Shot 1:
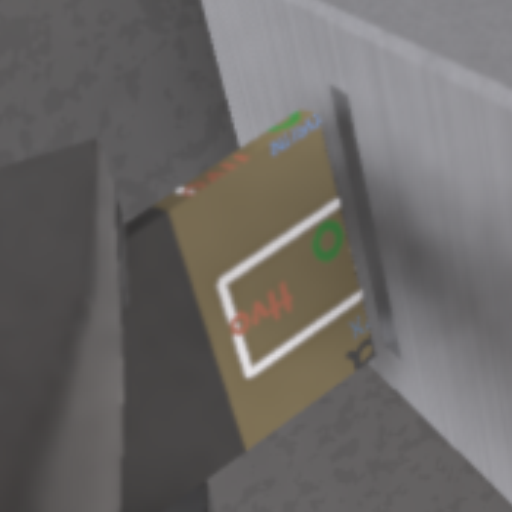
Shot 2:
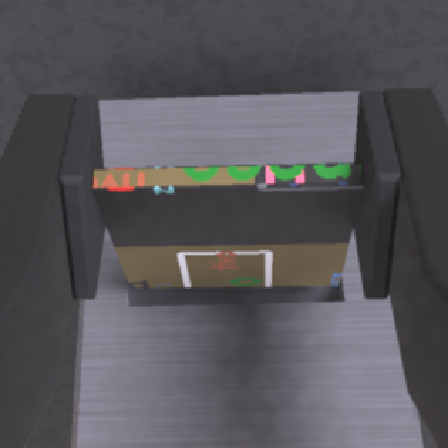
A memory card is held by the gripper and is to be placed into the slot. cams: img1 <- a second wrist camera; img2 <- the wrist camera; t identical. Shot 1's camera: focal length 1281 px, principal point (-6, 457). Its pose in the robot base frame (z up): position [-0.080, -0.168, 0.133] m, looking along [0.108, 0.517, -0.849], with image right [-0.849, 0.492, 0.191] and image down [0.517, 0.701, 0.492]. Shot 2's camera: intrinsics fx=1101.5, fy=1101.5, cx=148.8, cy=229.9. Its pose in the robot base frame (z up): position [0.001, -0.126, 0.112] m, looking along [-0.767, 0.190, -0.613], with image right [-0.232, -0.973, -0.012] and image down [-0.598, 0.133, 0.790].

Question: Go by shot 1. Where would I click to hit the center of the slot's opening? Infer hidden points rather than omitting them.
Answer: (367, 229)
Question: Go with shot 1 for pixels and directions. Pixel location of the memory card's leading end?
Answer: (341, 238)
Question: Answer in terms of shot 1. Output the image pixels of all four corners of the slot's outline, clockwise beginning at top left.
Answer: (328, 82), (347, 94), (402, 362), (384, 345)
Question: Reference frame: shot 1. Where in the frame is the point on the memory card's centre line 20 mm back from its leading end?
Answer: (159, 364)
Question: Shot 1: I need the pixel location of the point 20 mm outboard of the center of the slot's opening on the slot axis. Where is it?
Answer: (148, 321)
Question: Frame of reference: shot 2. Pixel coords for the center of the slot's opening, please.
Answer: (234, 291)
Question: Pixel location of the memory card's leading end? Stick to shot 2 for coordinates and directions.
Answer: (234, 278)
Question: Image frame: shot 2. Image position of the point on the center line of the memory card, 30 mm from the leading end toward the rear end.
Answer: (226, 183)
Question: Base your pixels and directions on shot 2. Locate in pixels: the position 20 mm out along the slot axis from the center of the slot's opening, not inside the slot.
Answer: (234, 180)
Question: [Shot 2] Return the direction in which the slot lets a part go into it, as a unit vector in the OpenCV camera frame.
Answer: [0.06, 0.61, 0.79]
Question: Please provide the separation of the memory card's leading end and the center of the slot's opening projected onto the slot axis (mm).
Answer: 2.2 mm
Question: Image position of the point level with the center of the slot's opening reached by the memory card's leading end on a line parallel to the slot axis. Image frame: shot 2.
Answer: (234, 289)
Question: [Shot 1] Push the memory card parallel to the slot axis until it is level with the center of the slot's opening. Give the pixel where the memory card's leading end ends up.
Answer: (365, 228)
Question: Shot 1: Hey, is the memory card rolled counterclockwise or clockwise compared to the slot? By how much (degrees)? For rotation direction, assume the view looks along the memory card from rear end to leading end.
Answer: Clockwise, 2°
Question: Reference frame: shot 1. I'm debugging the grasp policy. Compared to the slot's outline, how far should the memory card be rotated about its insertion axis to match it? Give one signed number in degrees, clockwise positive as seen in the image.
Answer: -2°
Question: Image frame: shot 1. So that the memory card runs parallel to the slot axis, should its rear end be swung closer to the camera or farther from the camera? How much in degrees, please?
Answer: Farther, 16°
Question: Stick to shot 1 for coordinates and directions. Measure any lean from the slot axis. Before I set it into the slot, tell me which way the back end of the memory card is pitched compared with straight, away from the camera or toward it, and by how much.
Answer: Toward the camera by 16°
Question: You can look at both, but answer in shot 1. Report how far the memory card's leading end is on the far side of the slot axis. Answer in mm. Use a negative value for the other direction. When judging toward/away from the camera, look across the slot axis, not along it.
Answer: 0.3
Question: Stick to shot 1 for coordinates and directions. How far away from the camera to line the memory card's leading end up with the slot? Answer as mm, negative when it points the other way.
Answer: -0.3
